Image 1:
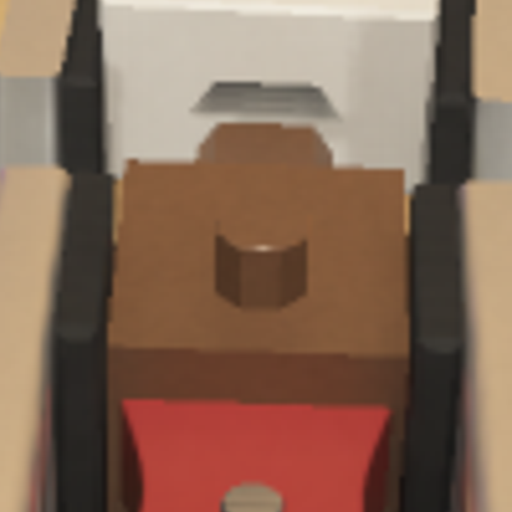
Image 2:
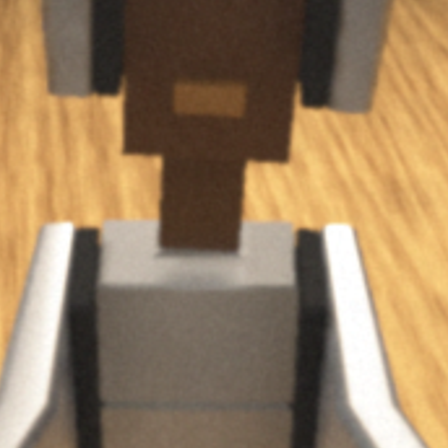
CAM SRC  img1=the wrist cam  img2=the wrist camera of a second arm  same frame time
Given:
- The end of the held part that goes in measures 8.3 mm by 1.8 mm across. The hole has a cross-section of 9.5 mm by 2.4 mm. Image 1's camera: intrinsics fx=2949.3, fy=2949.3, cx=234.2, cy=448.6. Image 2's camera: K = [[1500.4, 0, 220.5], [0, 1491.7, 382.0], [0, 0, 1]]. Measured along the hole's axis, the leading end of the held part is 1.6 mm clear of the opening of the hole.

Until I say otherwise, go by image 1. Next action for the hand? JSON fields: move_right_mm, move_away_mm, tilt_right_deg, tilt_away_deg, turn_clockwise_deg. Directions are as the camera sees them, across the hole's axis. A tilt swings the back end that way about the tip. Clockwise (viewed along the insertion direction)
{"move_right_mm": -0.2, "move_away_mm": -1.5, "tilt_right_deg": -3, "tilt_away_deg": 1, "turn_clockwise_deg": -1}
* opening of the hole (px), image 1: (266, 100)
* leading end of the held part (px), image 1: (265, 135)
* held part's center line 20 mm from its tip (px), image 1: (258, 334)
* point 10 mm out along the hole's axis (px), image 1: (254, 194)
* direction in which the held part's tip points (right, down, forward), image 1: [0.03, -0.63, 0.78]
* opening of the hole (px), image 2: (198, 251)
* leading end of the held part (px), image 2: (198, 246)
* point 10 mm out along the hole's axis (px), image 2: (198, 165)
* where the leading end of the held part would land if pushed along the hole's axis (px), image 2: (198, 259)
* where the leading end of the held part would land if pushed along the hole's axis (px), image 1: (267, 121)
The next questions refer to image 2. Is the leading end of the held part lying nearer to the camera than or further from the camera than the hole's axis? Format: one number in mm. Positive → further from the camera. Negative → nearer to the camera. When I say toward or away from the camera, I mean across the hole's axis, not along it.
-1.5
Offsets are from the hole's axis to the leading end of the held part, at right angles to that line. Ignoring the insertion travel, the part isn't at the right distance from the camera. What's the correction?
Move it farther from the camera.
